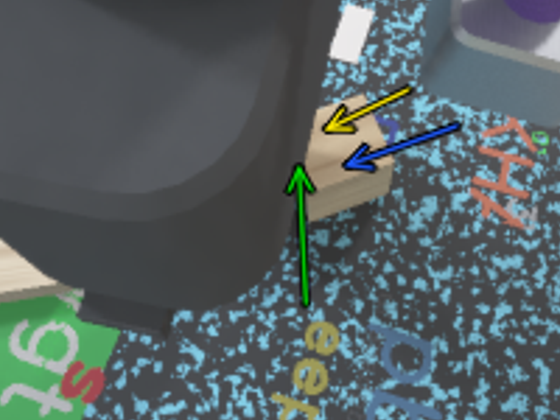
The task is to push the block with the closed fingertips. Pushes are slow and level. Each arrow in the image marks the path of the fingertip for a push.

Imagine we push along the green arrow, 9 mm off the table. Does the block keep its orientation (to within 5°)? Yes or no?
No
